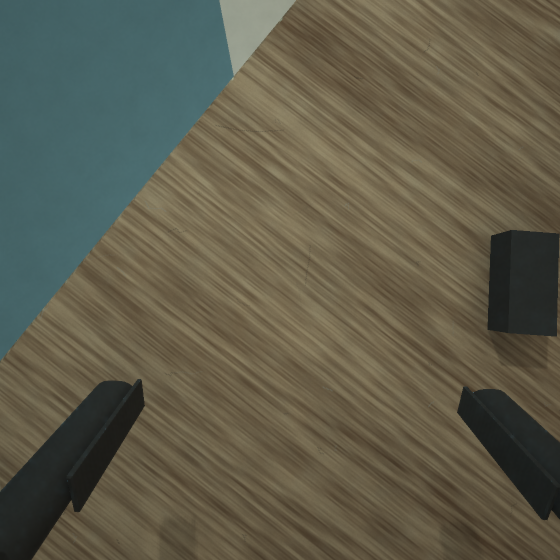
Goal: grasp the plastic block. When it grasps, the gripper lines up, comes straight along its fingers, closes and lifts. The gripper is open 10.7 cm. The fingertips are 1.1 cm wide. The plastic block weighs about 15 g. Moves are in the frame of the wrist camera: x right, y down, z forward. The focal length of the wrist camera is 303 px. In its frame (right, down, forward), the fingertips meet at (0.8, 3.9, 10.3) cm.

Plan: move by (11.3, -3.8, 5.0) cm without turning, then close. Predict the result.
It's held firmly, and lifts cleanly.
